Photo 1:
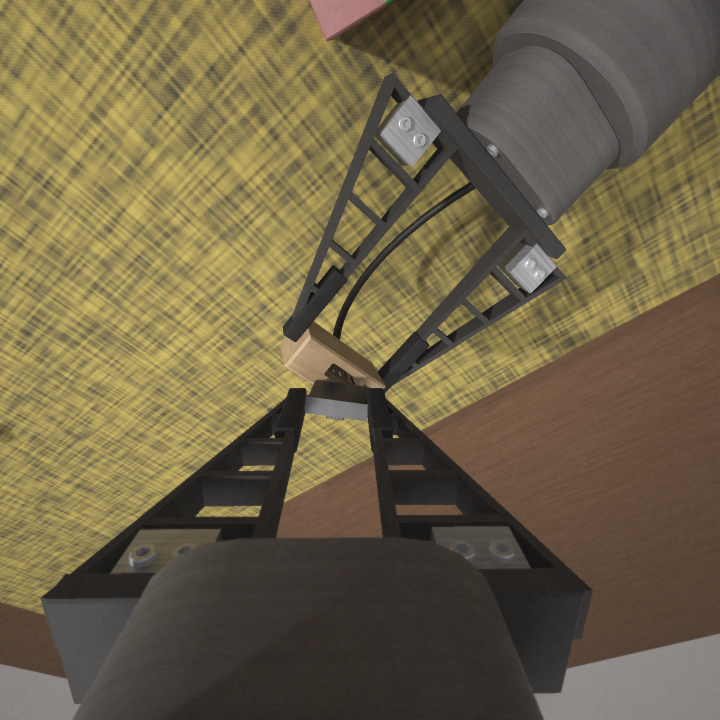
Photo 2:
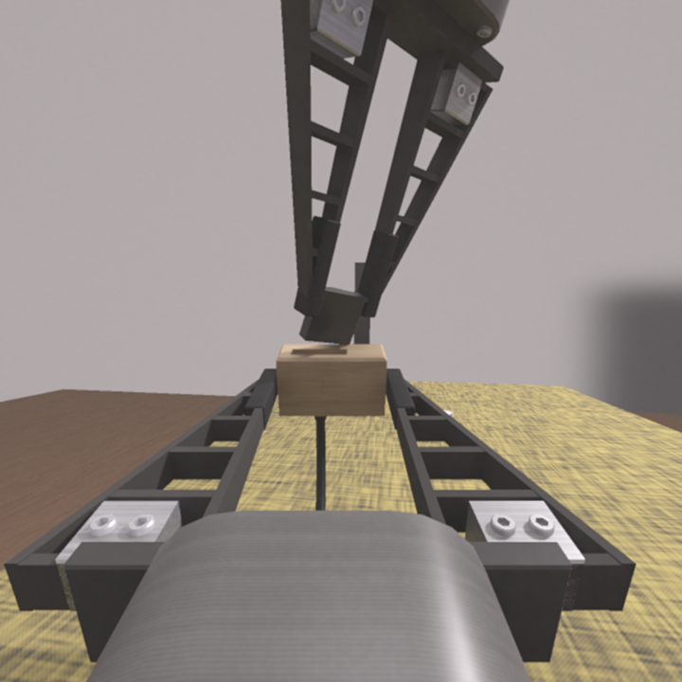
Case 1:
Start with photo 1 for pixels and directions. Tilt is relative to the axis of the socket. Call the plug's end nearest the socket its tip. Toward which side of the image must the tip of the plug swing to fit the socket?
Left

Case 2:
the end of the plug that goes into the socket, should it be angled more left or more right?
left

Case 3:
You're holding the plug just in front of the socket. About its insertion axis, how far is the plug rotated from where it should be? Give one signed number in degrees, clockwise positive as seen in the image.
-32.3°

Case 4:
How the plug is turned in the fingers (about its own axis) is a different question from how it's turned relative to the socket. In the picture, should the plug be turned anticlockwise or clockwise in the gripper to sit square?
anticlockwise

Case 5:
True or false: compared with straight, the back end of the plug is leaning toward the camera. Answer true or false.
true

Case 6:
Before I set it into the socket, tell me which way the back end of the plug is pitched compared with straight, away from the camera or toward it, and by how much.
Toward the camera by 15.3°

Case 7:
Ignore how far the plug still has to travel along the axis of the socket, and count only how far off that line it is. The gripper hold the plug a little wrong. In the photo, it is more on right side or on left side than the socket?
Left side

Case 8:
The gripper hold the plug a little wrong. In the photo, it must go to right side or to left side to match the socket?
Right side

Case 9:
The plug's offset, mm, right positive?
-5 mm
